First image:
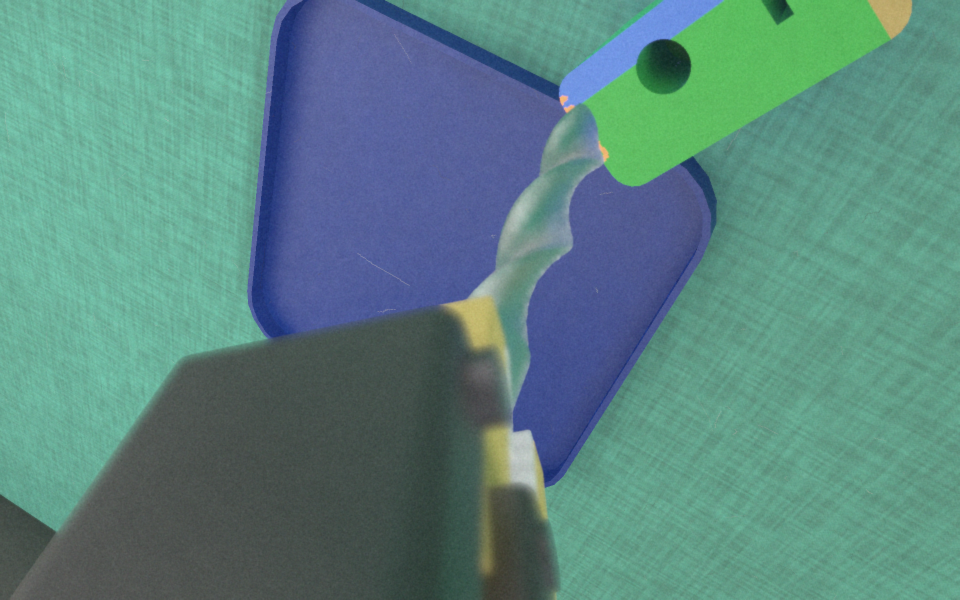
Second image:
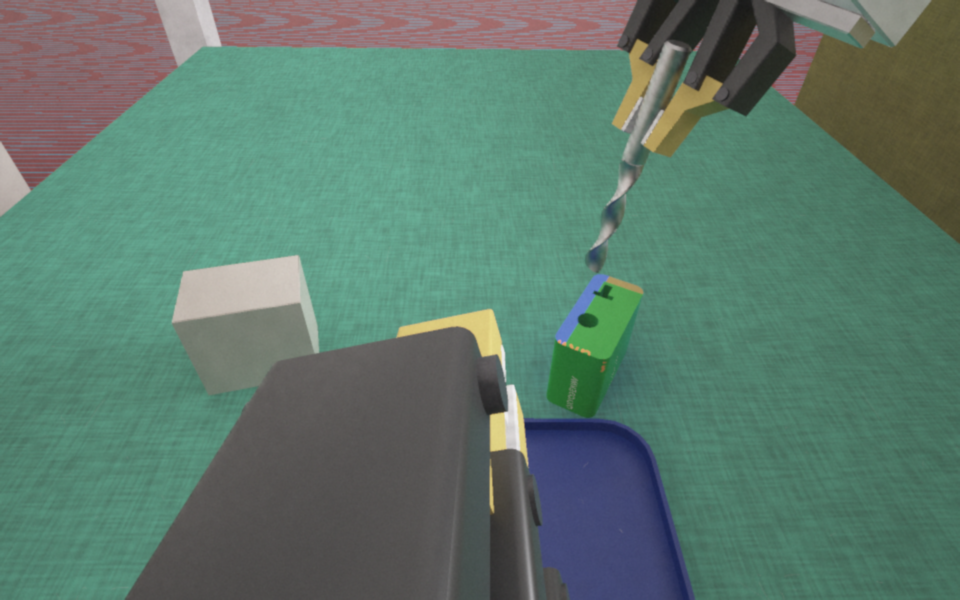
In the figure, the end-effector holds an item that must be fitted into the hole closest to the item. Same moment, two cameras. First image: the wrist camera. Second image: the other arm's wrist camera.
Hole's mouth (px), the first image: [663, 67]
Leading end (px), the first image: [584, 130]
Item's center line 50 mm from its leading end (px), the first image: [514, 289]
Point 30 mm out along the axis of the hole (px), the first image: [626, 111]
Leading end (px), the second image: [592, 266]
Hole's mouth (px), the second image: [587, 320]
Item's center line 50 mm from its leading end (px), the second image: [624, 183]
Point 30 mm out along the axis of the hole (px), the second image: [596, 280]
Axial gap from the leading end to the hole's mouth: 41 mm
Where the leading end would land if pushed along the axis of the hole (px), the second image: [581, 322]
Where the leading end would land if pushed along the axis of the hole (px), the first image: [641, 67]

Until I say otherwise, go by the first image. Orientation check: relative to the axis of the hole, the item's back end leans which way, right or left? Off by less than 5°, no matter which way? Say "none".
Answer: Right

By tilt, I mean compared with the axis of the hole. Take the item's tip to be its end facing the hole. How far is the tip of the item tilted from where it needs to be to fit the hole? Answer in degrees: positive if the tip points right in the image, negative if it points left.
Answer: -8°

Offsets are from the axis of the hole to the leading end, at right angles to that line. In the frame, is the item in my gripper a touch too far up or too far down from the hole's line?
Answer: down

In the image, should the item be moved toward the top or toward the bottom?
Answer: Top

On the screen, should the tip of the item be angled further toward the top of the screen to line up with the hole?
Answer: No

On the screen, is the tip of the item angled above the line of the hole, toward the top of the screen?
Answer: Yes
